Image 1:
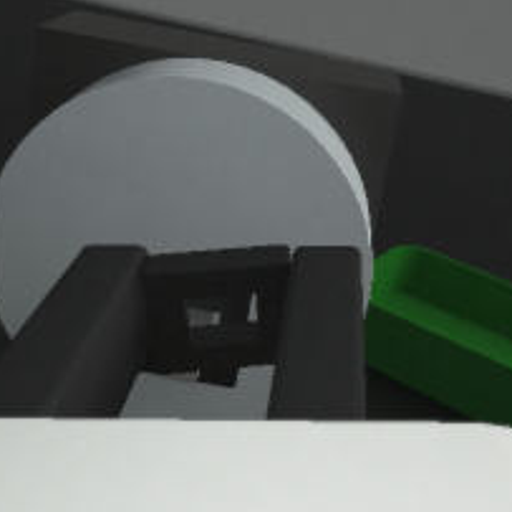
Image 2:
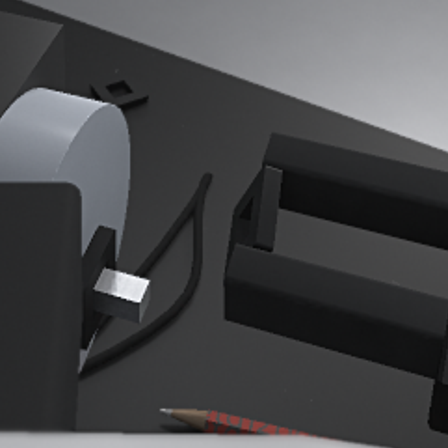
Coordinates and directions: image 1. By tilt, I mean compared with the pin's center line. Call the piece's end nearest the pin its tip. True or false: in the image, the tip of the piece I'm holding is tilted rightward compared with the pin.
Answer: False
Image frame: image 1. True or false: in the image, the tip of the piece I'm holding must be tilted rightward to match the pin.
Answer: True
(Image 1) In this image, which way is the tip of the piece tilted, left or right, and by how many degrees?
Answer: Left, 14.8 degrees
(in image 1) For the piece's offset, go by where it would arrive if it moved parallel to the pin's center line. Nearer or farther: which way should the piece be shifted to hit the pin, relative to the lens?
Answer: Farther
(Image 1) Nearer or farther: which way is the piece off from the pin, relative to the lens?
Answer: Nearer
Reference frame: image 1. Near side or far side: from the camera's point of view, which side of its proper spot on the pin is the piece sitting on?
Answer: Near side
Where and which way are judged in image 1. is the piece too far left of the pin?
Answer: no
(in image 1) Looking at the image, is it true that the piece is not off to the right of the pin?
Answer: No
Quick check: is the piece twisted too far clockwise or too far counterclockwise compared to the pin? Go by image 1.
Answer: counterclockwise
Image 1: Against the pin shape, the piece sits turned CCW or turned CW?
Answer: CCW
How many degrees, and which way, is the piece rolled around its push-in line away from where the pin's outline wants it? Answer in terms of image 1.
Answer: 10.9° counterclockwise.
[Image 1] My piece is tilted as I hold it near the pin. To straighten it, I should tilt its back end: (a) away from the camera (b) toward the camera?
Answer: b
